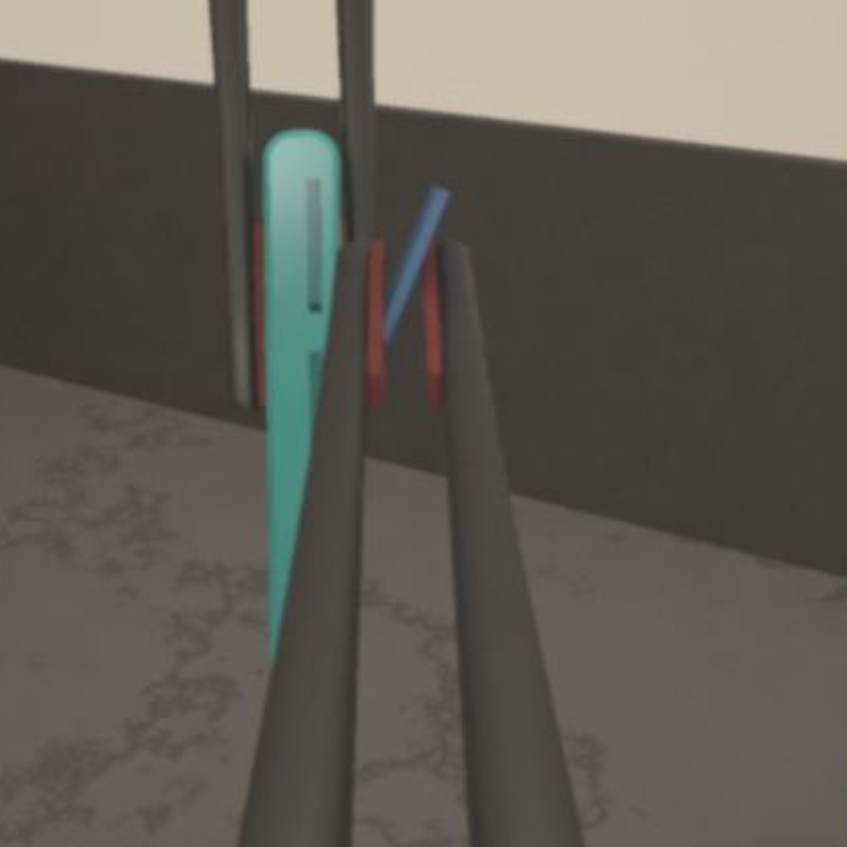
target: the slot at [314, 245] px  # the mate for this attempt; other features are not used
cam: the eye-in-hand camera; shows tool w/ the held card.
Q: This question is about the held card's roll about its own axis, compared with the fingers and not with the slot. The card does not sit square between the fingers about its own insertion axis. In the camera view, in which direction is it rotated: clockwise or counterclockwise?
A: Clockwise
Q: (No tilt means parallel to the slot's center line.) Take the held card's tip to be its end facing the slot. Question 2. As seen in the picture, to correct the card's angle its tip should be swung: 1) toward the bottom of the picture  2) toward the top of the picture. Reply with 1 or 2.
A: 2
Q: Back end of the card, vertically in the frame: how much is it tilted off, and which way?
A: 1.7°, up
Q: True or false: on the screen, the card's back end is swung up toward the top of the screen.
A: True
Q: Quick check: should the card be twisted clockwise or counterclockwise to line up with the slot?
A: counterclockwise
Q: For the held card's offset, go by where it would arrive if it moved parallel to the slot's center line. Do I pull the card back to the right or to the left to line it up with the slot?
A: left
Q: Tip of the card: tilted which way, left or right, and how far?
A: 4.8° to the right
